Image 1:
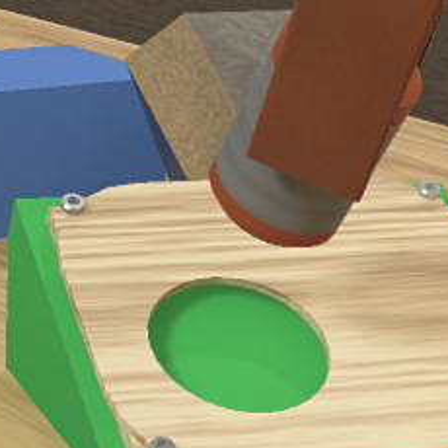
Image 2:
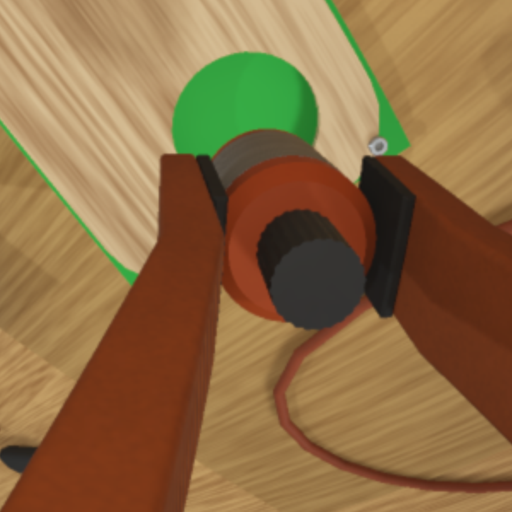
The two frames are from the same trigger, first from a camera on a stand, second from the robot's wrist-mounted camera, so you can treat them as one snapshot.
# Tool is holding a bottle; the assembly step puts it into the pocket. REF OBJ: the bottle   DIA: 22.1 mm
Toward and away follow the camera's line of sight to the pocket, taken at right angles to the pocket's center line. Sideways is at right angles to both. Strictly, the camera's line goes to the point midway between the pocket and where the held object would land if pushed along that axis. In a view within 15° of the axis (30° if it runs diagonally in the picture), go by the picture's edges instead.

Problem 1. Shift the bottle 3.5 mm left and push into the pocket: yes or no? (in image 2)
No. That move goes the wrong way. Tilt the bottle's tail end 10 deg away from the camera, pivoting on its leading end. Move the bottle 3.5 mm right. Then slide it straight in.

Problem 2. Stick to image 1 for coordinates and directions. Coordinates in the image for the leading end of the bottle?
[268, 206]

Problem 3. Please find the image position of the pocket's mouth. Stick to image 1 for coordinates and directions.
[239, 343]

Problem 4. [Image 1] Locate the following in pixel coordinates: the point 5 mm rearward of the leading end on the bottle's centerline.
[282, 182]

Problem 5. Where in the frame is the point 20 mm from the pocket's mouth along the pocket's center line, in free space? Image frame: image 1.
[270, 254]

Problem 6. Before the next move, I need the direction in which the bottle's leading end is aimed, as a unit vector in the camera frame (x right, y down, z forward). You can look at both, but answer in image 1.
[-0.35, 0.59, 0.73]

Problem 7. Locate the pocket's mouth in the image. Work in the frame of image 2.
[247, 126]

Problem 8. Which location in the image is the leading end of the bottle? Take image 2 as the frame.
[263, 190]

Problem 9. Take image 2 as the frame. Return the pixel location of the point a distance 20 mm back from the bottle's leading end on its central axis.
[283, 224]

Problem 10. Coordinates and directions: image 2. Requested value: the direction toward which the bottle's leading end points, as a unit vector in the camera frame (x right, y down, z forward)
[0.08, -0.23, 0.97]

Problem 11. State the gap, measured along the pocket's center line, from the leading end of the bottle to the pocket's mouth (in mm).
26.8

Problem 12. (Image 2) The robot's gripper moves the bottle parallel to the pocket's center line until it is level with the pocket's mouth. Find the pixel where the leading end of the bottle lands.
[235, 139]

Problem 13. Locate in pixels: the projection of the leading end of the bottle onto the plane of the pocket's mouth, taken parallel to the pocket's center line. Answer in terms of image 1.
[228, 328]
